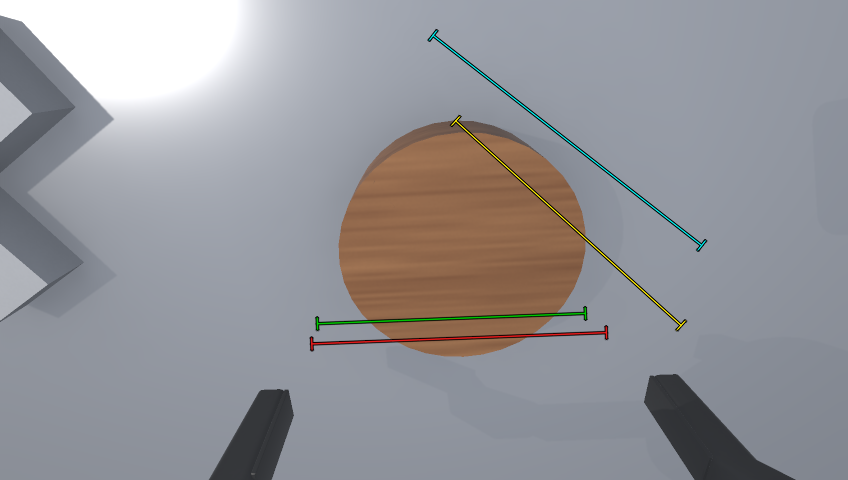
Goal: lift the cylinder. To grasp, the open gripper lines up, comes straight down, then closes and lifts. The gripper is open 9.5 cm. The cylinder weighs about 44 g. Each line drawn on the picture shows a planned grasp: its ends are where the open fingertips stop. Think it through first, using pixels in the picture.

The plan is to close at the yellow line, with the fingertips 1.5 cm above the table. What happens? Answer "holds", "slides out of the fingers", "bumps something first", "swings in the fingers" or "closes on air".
Open fingertips: (455, 120) and (681, 325)
Way in: a finger hits the cylinder at (444, 136).
Answer: bumps something first
